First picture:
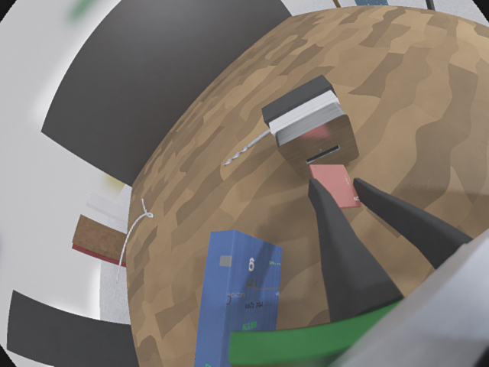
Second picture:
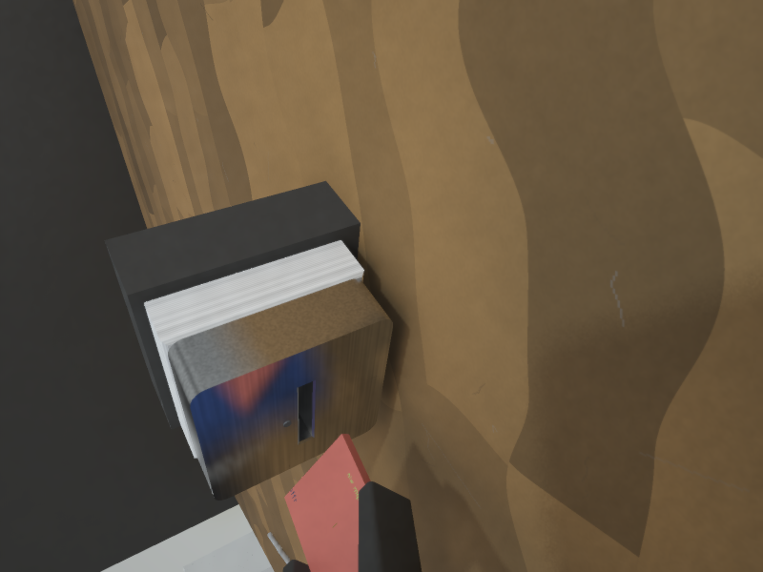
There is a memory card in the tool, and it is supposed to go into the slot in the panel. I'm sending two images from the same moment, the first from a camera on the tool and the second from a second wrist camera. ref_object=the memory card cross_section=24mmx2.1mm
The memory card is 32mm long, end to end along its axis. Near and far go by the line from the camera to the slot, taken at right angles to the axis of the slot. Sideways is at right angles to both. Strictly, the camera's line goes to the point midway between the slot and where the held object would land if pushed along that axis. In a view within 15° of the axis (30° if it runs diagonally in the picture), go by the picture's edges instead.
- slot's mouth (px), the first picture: (322, 154)
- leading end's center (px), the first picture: (326, 165)
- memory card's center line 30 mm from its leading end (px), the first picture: (341, 204)
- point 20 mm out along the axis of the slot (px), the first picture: (331, 177)
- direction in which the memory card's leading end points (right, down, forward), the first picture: [0.01, -0.75, 0.66]
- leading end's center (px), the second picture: (315, 465)
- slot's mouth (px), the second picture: (306, 414)
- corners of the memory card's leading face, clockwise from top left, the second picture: (341, 433), (348, 433), (291, 496), (284, 496)
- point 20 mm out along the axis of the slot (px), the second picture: (345, 483)
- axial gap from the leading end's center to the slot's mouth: 13.1 mm
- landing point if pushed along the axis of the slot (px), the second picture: (291, 421)
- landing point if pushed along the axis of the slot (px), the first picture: (321, 151)

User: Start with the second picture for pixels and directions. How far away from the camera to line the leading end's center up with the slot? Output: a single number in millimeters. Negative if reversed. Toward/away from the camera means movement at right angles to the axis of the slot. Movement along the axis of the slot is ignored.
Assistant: 1.1

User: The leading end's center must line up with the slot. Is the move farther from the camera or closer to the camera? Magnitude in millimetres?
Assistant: farther, 1.1 mm

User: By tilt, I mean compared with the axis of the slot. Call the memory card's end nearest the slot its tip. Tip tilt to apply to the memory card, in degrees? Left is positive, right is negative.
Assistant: +6°

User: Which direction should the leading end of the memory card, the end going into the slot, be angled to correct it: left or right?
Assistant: left

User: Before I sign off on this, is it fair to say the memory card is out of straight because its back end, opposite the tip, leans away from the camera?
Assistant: No

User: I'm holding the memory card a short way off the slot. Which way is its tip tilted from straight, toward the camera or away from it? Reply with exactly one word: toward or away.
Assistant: away

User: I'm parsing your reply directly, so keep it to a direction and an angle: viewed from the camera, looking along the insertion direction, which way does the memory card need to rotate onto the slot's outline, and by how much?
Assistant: counterclockwise 35°

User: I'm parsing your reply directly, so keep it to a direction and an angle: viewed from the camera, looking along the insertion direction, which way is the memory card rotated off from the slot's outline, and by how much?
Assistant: clockwise 35°
